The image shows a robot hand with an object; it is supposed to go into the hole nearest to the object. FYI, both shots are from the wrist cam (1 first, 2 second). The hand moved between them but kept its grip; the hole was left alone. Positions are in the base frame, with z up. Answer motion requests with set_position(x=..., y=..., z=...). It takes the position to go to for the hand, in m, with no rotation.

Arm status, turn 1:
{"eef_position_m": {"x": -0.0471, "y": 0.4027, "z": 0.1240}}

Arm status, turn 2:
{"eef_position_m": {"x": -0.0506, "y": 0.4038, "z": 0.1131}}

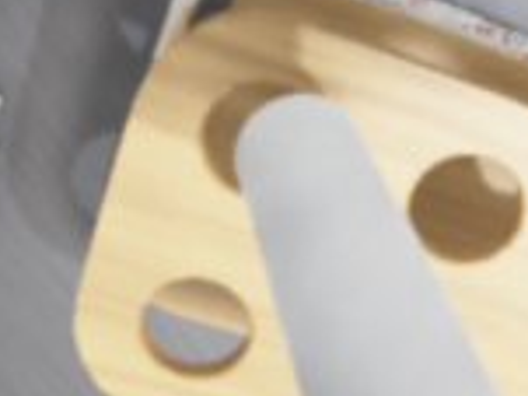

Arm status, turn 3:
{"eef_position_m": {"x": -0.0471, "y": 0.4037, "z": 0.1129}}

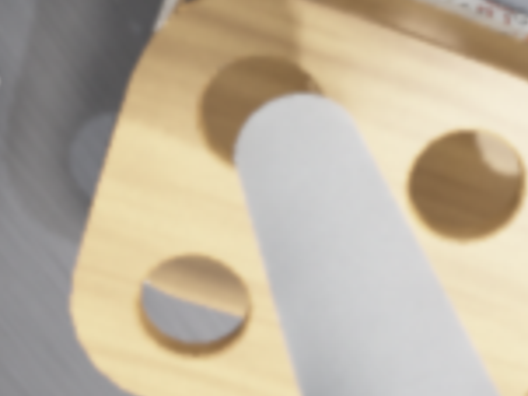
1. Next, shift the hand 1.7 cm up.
set_position(x=-0.0471, y=0.4037, z=0.1299)
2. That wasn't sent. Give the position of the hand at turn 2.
{"x": -0.0506, "y": 0.4038, "z": 0.1131}
